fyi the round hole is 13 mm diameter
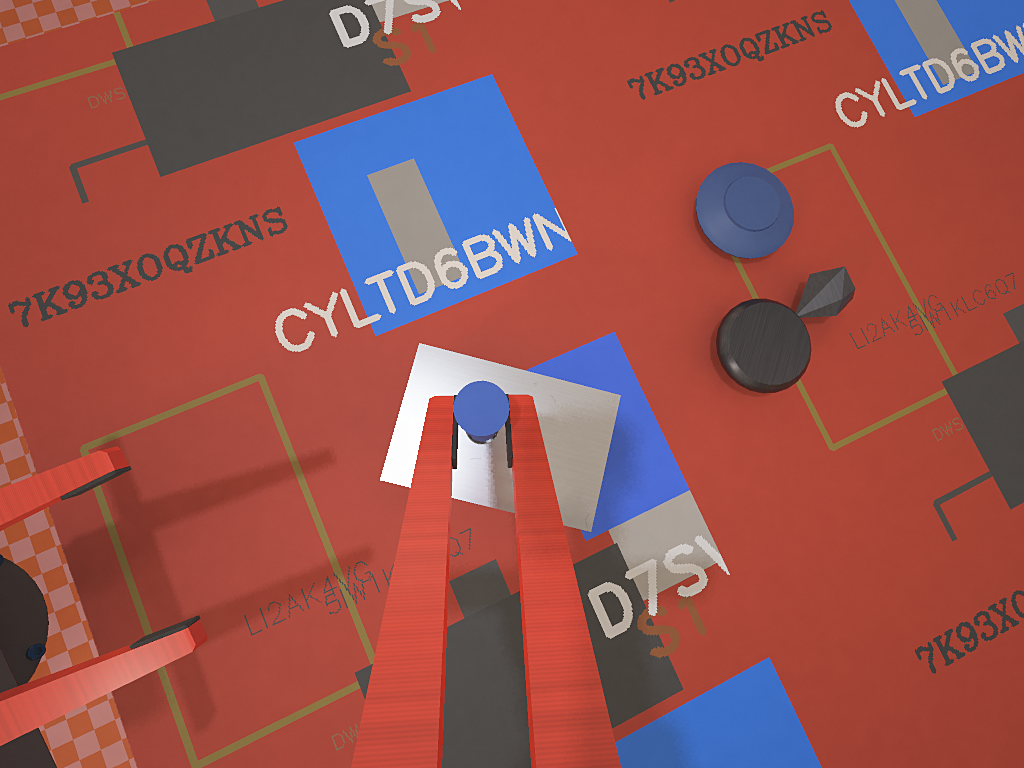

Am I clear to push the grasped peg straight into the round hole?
Yes. It's lined up and straight, so push it straight in.
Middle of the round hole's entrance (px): (482, 427)
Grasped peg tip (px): (482, 426)
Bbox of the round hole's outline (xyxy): [466, 410, 498, 443]
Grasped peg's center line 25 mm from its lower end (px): (481, 422)
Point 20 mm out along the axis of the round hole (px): (482, 424)
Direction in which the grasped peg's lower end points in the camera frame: [-0.08, 0.13, 0.99]

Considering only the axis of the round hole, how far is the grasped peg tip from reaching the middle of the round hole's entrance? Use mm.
Hard to tell when looking along the axis: probably 0 to 19 mm. A look from the side would settle it.
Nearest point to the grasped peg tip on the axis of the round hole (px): (482, 426)
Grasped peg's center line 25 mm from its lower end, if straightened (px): (482, 422)
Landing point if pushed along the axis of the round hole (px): (482, 427)
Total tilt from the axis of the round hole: 0°
